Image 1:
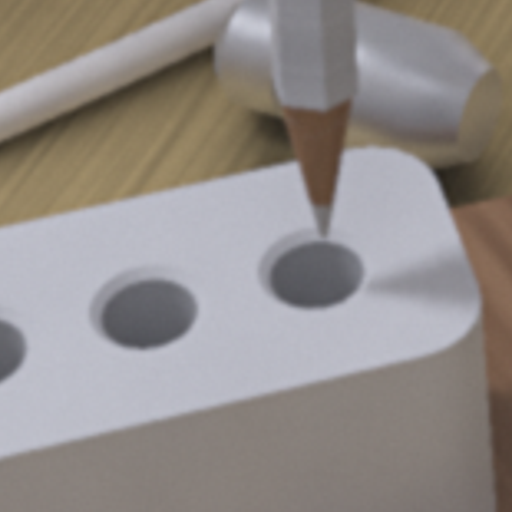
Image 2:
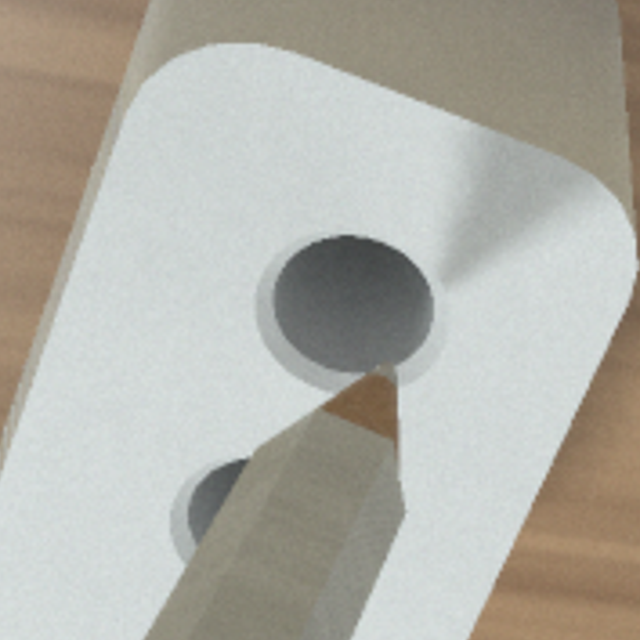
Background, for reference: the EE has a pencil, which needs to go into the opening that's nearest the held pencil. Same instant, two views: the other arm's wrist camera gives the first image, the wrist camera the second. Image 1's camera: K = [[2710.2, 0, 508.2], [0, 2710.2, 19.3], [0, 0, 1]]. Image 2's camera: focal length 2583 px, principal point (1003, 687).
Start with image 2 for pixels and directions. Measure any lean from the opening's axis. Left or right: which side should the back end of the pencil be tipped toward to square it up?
Right
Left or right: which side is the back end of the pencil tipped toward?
Left
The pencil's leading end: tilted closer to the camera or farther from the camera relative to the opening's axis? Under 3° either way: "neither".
farther
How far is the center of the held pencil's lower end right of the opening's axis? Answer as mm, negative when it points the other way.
2.7
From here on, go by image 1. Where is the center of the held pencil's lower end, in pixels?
(323, 235)
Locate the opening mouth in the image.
(316, 267)
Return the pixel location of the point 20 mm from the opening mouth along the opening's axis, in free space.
(299, 136)
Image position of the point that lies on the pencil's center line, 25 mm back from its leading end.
(313, 37)
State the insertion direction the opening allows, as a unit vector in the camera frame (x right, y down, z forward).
[0.04, 0.77, 0.64]
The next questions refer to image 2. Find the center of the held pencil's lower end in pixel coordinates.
(389, 367)
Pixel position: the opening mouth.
(353, 314)
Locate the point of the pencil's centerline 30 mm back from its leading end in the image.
(290, 561)
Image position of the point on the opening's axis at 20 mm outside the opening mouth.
(337, 470)
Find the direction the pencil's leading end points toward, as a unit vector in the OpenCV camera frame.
[-0.02, -0.48, 0.88]
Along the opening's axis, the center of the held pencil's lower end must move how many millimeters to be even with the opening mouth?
7.1 mm
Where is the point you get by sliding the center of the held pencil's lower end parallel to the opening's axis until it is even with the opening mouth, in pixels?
(393, 315)
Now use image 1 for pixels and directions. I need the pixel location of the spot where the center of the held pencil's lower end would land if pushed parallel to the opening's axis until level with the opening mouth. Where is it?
(329, 281)
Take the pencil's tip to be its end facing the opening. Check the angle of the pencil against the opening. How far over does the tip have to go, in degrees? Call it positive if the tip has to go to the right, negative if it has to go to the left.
+3°
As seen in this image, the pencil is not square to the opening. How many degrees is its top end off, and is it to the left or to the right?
3 degrees, to the right
